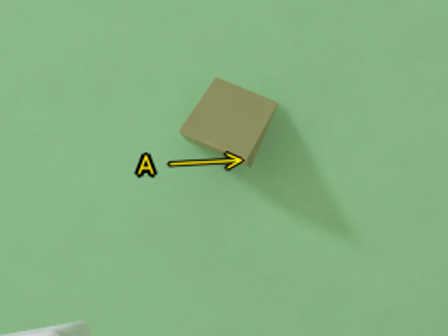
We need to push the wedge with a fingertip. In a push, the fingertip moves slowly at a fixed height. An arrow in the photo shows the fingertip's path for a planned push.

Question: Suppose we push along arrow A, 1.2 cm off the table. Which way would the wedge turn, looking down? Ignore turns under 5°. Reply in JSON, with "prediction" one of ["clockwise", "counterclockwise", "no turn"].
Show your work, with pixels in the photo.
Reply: The push goes from (170, 164) to (240, 160).
In the photo, it goes mostly right.
The center of mass is at (227, 128).
The push's line passes below the center of mass.
Pushing right, below the center of mass, turns it counterclockwise.
Answer: {"prediction": "counterclockwise"}
